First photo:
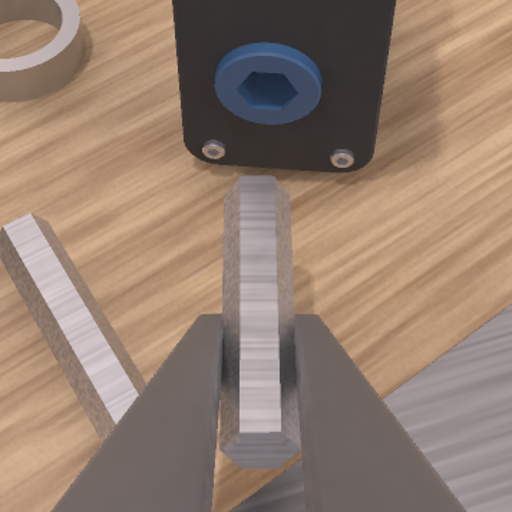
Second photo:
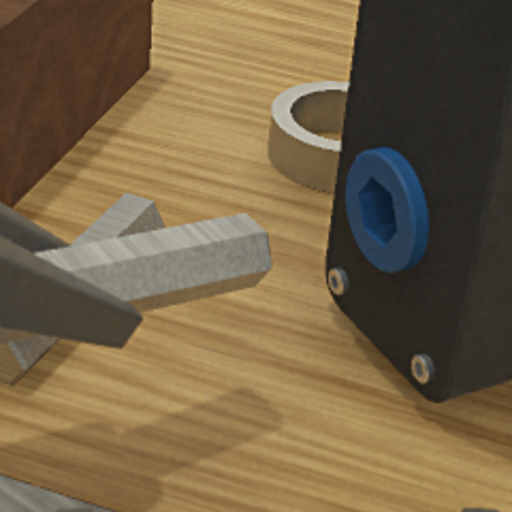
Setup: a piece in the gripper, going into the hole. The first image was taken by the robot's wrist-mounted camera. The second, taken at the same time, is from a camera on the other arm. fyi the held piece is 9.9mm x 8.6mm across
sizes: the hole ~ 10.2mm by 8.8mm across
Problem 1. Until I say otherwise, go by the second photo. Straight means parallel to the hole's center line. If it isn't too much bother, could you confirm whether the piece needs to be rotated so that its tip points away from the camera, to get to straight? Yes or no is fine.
No
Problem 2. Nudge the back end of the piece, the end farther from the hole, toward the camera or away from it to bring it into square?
Away from it
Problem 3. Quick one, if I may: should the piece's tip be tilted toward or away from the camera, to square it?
Toward
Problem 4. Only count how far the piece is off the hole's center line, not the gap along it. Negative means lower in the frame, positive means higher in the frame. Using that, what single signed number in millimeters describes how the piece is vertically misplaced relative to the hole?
-1 mm
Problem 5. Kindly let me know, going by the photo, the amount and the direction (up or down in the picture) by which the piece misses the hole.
Down, 1 mm
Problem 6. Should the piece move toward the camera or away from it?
toward
